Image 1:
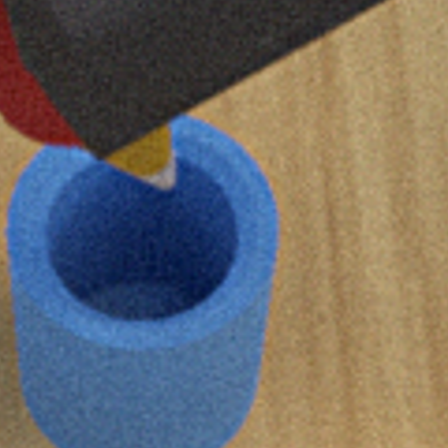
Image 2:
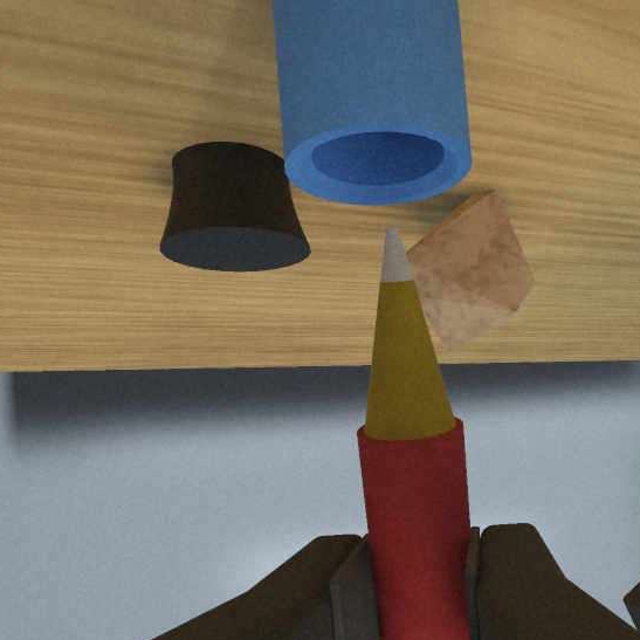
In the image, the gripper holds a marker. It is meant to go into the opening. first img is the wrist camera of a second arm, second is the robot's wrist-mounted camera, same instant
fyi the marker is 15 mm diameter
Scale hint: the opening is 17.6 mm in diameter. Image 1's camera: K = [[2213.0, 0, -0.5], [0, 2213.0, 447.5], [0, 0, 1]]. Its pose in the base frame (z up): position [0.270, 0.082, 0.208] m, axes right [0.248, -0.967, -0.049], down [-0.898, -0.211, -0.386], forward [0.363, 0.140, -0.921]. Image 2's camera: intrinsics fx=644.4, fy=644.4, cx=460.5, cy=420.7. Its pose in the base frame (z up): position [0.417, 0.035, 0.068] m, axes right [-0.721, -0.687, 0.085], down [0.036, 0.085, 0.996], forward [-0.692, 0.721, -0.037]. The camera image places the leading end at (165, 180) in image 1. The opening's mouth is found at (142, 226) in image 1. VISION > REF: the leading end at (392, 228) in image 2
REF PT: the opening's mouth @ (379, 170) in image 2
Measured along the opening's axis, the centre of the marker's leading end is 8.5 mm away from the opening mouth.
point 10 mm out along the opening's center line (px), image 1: (143, 170)
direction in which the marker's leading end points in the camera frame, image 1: [0.31, 0.24, 0.92]
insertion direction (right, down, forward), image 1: [0.05, 0.39, 0.92]
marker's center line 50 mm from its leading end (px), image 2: (423, 574)
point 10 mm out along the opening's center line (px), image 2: (386, 244)
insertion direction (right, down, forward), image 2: [-0.09, -1.00, 0.04]
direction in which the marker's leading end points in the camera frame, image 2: [-0.07, -0.96, -0.26]
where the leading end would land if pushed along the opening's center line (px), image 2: (386, 164)
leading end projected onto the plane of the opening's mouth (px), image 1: (164, 227)
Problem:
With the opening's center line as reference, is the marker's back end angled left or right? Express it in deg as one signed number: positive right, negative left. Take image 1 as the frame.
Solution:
-15
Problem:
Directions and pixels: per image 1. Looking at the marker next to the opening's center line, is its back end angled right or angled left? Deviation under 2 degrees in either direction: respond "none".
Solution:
left
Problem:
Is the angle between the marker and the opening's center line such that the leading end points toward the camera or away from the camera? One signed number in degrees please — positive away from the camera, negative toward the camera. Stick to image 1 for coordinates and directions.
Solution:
9
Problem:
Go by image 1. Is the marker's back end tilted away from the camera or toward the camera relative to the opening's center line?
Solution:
toward
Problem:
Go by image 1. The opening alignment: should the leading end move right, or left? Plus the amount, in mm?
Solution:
left, 2 mm
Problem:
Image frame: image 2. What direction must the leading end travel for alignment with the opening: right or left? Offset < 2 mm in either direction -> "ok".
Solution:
ok
